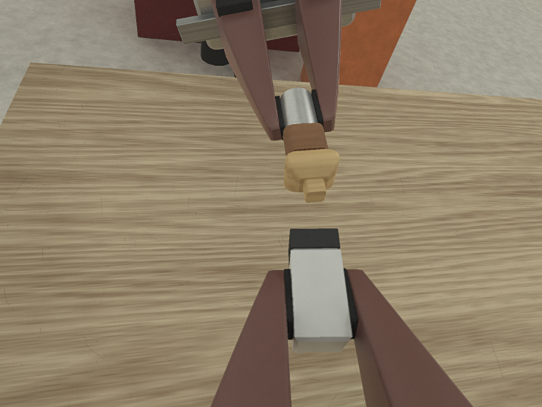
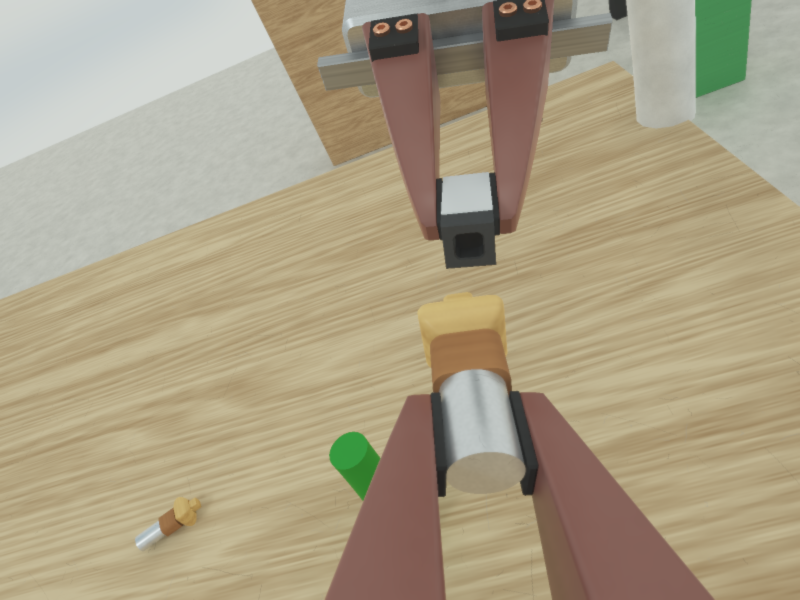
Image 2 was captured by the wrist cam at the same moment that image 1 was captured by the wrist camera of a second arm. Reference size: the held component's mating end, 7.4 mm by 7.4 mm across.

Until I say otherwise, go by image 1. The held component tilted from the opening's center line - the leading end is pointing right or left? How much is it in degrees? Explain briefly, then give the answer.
Leading end at [315, 197]
50 mm back along its center line: [296, 101]
If it were straight, that would be at [306, 104]
The difference has a component of 9.9 px left
At about 2.28 px/mm, that's 9.9 / 2.28 = 4.3 mm
Its tail end leans asin(4.3 / 50) = 5° that way, so its leading end points right
So: right, 5 degrees
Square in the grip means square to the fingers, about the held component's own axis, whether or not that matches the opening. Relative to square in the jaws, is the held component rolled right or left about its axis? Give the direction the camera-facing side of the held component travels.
right
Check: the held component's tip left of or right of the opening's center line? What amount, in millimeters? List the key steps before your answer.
Leading end at [315, 197], opening at [311, 239]
Gap along the axis ≈ 20.0 mm
Pushed straight in, it lands at [320, 246]
Its miss has a component of 8.0 px right
Scale that way ≈ 3.08 px/mm
Offset = 8.0 / 3.08 = 2.6 mm
So: right, 2.6 mm
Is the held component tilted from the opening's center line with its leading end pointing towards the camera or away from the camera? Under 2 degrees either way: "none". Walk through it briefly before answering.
Leading end at [315, 197]
50 mm back along its center line: [296, 101]
If it were straight, that would be at [306, 104]
The difference has a component of 4.8 px towards the camera
At about 1.79 px/mm, that's 4.8 / 1.79 = 2.7 mm
Its tail end leans asin(2.7 / 50) = 3° that way, so its leading end points away from the camera
So: away
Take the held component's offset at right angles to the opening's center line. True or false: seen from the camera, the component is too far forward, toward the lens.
False
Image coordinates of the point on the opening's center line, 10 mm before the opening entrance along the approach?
[309, 213]
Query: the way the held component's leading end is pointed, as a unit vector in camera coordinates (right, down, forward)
[0.10, 0.84, -0.53]
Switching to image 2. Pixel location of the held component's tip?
[458, 304]
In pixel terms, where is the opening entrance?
[469, 246]
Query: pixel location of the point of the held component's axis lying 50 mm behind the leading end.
[484, 464]
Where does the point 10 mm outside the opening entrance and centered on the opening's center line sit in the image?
[469, 266]
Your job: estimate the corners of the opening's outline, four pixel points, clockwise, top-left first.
[453, 235], [482, 232], [484, 256], [456, 259]
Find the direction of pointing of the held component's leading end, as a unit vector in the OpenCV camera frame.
[0.00, -0.57, 0.82]
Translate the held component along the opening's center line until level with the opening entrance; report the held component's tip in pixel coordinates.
[458, 261]
